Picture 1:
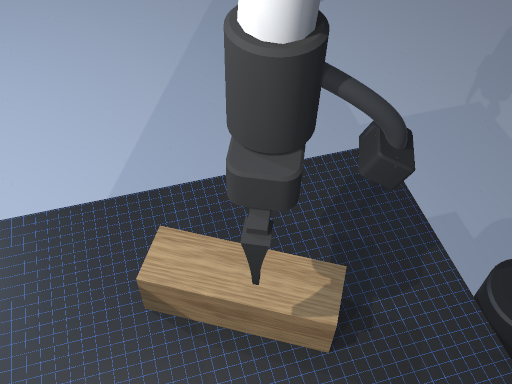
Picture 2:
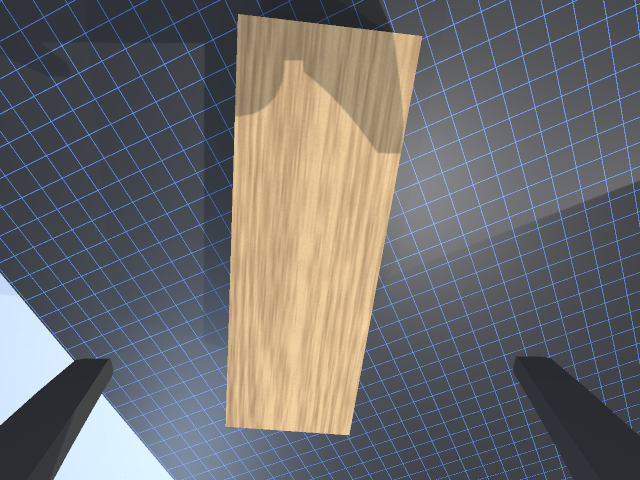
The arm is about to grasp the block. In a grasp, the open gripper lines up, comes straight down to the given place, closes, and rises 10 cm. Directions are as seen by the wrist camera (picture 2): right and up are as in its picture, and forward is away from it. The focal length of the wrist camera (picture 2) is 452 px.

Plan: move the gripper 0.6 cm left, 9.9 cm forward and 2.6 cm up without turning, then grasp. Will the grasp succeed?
Yes.

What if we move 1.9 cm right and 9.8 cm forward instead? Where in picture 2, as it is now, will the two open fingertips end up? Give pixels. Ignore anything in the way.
[254, 304] and [464, 304]

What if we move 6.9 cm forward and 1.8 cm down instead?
[193, 362] and [438, 361]
